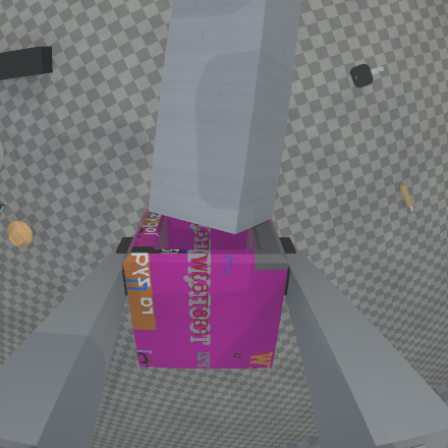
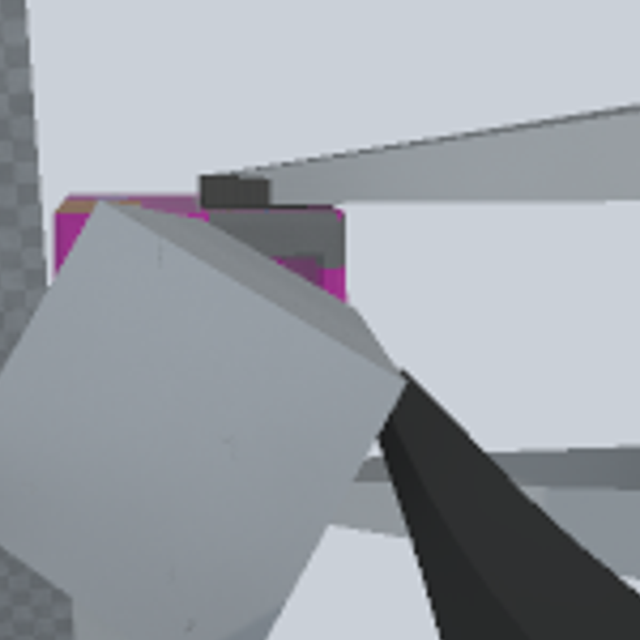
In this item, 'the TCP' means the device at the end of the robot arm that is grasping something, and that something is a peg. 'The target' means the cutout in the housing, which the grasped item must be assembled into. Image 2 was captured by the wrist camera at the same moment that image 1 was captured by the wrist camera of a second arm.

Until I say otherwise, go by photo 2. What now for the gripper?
Tilt the peg's back end 10° to the right and 7° toward the bottom of the picture, pivoting on its tip. Roll it 30° anticlockwise, as seen from its back end. Move the peg 0.0027 m toward the bottom of the picture. Then guide it straight in.
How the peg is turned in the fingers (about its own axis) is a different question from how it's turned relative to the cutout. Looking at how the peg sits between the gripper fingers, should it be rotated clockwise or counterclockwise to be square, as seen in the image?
Counterclockwise
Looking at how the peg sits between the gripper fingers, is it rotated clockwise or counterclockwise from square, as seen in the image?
Clockwise
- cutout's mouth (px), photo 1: (207, 226)
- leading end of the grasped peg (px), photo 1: (213, 214)
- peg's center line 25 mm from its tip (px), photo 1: (221, 153)
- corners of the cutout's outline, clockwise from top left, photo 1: (166, 208), (248, 209), (258, 248), (154, 247)
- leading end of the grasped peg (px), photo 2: (235, 339)
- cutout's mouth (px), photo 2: (233, 347)
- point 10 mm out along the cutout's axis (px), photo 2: (238, 358)
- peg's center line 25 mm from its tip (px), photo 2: (225, 353)
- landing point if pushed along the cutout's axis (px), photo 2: (232, 334)
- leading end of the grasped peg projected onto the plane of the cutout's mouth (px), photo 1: (213, 226)
